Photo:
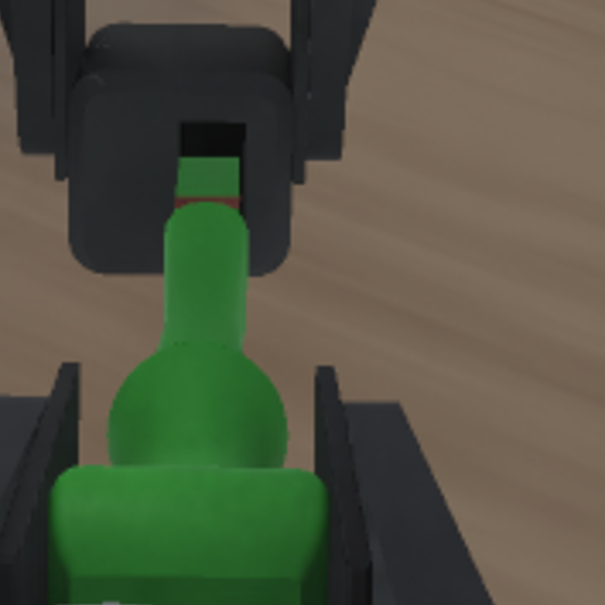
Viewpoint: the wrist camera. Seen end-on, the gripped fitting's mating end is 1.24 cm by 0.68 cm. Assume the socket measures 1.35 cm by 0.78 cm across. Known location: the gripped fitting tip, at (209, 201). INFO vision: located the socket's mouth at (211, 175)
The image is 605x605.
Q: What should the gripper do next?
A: It's lined up and straight, so slide it straight in.
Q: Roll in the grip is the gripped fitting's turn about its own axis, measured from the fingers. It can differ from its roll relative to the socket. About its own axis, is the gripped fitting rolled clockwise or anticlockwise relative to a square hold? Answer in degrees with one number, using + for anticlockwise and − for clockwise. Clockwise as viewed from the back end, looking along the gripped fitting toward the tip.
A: 0
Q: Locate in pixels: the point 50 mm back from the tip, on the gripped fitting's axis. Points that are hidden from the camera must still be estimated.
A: (195, 473)
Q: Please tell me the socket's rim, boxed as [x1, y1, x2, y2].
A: [177, 121, 245, 229]
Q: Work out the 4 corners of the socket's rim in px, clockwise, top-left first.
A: (179, 121), (245, 122), (243, 229), (177, 228)
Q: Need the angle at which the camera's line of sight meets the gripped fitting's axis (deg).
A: 25°
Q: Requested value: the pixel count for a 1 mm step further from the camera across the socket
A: 8.0
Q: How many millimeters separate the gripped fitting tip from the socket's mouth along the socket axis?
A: 5.9 mm
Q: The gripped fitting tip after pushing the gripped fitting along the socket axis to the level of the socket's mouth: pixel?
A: (210, 179)
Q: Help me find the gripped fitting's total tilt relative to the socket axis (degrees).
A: 0°
